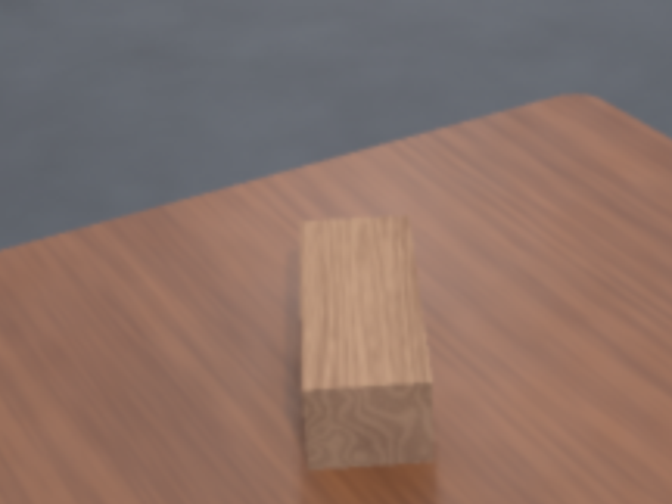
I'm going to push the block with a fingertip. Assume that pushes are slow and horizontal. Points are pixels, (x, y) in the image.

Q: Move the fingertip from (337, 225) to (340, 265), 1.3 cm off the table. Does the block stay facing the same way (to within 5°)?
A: Yes.
